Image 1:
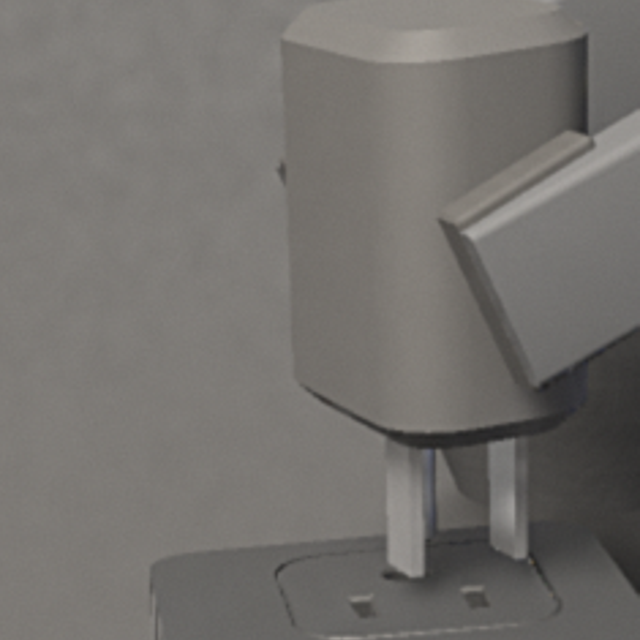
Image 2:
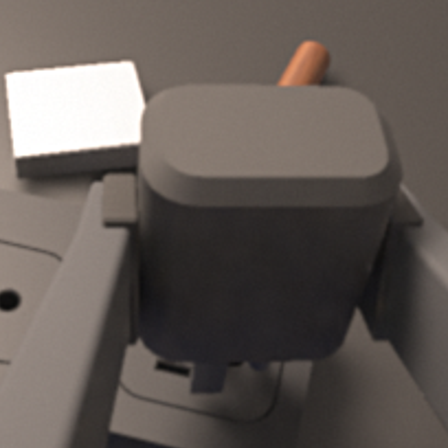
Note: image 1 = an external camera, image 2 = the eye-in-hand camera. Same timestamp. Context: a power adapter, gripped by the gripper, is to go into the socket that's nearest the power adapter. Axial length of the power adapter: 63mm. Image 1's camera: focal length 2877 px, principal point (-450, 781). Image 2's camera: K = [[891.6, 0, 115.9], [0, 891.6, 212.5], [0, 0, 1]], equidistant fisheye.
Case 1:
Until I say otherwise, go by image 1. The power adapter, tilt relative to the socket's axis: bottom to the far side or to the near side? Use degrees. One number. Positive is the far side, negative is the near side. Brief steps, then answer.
Bottom at (438, 551)
50 mm back along its center line: (430, 129)
If it were straight, that would be at (427, 129)
The difference has a component of 0.1 px to the near side
At about 1.58 px/mm, that's 0.1 / 1.58 = 0.1 mm
Its rear end leans asin(0.1 / 50) = 0° that way
Answer: 0
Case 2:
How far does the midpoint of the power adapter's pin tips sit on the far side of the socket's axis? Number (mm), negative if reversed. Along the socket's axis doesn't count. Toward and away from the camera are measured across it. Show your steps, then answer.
Image 1: bottom at (438, 551), socket at (414, 588)
Image 2: bottom at (229, 363), socket at (205, 348)
Let g be the gap along the axis, d the offset away from image 1's camera, and s the offset to the right in image 1
s ≈ 2.8 mm
In image 1 it looks 4.3 mm out along the axis: 0.95 g + 0.32 d = 4.3
In image 2 it looks 5.1 mm across the axis (right is positive): 0.97 d - 0.23 s = 5.1
Solving: g = 2.5 mm, d = 5.9 mm
Answer: 5.9
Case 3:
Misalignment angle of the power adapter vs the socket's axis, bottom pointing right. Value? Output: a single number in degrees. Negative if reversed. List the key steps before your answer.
Bottom at (438, 551)
50 mm back along its center line: (430, 129)
If it were straight, that would be at (427, 129)
The difference has a component of 3.2 px right
At about 9.29 px/mm, that's 3.2 / 9.29 = 0.3 mm
Its rear end leans asin(0.3 / 50) = 0° that way
Answer: 0
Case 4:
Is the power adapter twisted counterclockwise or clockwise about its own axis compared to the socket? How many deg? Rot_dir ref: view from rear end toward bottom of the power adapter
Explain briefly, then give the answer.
Across its bottom, its midline runs from (381, 561) to (494, 541)
Matched to the socket, that would run from (376, 556) to (500, 546)
So it's rolled about 16° counterclockwise
Answer: Counterclockwise, 16°
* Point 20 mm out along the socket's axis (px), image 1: (409, 424)
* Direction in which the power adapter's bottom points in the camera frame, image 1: [0.13, 0.92, 0.36]
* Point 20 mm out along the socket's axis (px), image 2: (214, 290)
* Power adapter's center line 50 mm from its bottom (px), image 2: (262, 192)
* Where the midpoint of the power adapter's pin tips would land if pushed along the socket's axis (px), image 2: (228, 369)
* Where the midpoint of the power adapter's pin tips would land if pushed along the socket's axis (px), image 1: (438, 571)
